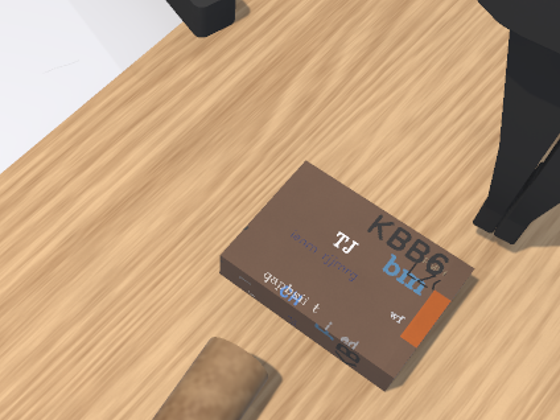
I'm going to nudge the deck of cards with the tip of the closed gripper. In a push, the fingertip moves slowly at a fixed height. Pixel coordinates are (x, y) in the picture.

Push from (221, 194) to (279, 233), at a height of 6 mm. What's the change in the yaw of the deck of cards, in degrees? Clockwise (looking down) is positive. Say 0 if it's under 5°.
0
